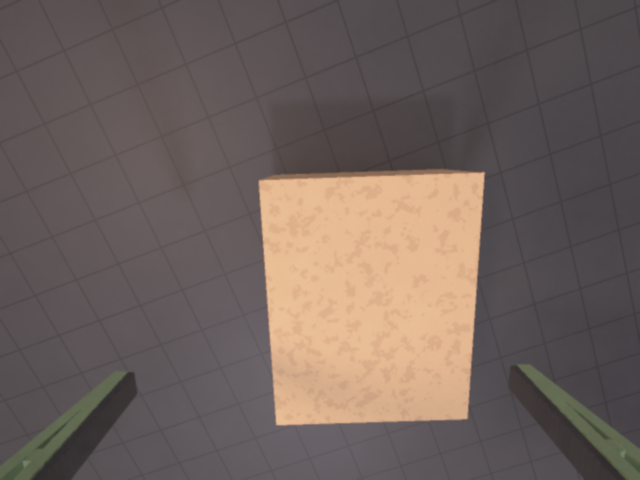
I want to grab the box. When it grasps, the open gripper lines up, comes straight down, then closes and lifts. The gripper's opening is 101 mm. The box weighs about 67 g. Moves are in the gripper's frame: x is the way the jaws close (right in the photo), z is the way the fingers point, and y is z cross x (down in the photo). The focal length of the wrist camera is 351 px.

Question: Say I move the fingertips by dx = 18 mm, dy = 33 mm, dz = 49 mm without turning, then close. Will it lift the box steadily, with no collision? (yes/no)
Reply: yes

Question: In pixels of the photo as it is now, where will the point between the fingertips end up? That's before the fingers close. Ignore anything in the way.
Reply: (363, 376)

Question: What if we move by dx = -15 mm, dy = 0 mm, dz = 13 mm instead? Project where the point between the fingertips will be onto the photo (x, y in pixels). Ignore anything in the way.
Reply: (273, 354)

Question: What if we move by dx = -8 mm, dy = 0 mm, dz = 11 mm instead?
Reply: (295, 358)

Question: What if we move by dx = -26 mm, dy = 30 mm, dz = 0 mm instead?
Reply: (233, 472)

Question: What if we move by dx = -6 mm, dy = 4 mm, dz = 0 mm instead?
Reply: (301, 393)
